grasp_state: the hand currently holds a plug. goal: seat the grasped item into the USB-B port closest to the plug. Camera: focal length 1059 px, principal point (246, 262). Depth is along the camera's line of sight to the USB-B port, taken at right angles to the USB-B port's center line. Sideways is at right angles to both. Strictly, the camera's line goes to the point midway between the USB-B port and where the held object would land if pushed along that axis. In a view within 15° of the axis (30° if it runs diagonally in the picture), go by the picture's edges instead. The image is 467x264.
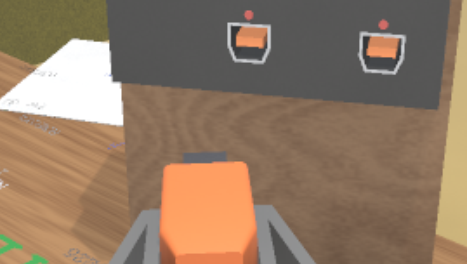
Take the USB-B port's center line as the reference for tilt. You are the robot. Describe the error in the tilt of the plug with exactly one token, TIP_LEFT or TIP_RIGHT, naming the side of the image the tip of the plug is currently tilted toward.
TIP_LEFT
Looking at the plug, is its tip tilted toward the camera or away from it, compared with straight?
away
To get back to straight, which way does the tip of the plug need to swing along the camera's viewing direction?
Toward the camera
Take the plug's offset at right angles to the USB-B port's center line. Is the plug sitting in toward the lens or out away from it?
out
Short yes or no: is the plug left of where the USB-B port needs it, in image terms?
No
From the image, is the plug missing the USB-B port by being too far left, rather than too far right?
No
